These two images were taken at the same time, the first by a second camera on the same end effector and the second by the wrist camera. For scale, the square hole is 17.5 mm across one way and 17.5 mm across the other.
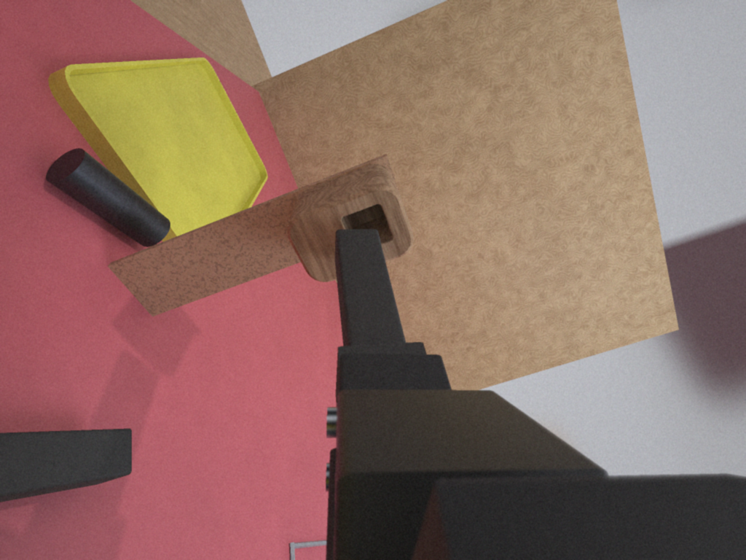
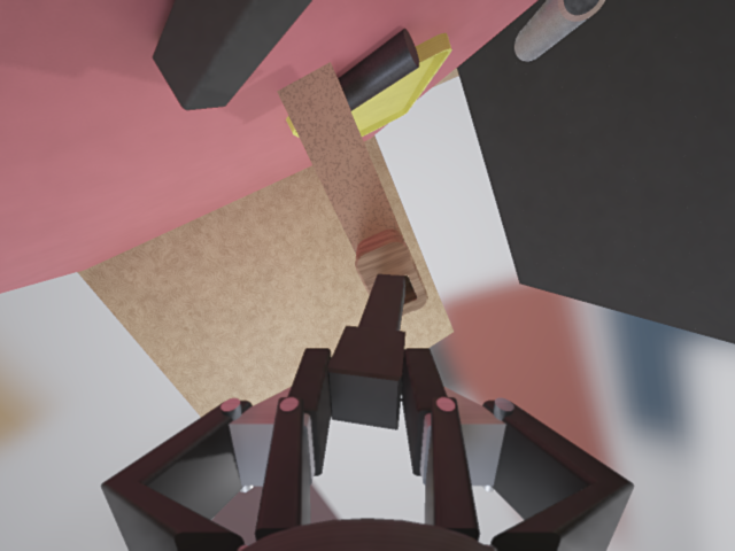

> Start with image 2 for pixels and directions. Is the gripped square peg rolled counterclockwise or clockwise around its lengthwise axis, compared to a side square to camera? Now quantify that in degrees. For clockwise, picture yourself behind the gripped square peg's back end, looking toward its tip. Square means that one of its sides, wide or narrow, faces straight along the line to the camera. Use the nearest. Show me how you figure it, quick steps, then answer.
Across its tip, its midline runs from x=376, y=286 to x=405, y=288
Square to the camera, that would run from x=376, y=284 to x=404, y=291
So it's rolled about 10° counterclockwise
Answer: Counterclockwise, 10 degrees

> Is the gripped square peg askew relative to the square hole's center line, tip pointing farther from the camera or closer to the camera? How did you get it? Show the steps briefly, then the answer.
Tip at x=390, y=287
50 mm back along its center line: x=378, y=337
If it were straight, that would be at x=400, y=331
The difference has a component of 2.7 px farther from the camera
At about 1.97 px/mm, that's 2.7 / 1.97 = 1.4 mm
Its back end leans asin(1.4 / 50) = 2° that way, so its tip points closer to the camera
Answer: Closer

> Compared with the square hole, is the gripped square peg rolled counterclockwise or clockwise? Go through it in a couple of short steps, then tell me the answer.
Across its tip, its midline runs from x=376, y=286 to x=405, y=288
Matched to the square hole, that would run from x=377, y=291 to x=403, y=283
So it's rolled about 24° clockwise
Answer: Clockwise

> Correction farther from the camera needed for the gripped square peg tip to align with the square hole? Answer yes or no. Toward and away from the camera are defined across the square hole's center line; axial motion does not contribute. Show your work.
Image 2: tip at x=390, y=287, square hole at x=399, y=292
Image 1: tip at x=355, y=246, square hole at x=367, y=229
Let g be the gap along the axis, d the offset away from image 2's camera, and s the offset to the right in image 2
s ≈ -4.7 mm
In image 2 it looks -4.1 mm out along the axis: 0.41 g + 0.91 d + 0.03 s = -4.1
In image 1 it looks -5.9 mm across the axis (right is positive): 1.0 d - 0.06 s = -5.9
Solving: g = 4.1 mm, d = -6.2 mm
Answer: Yes

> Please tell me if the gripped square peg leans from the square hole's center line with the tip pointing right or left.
Right
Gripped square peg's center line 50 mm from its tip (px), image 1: x=372, y=342
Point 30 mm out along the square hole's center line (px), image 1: x=372, y=264
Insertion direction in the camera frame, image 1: [-0.07, -0.53, 0.85]
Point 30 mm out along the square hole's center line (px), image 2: x=406, y=314
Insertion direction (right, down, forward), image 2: [-0.01, -0.34, 0.94]
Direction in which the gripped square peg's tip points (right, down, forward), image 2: [0.18, -0.41, 0.90]
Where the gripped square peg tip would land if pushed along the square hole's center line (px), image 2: x=390, y=285
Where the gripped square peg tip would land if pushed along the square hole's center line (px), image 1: x=355, y=242
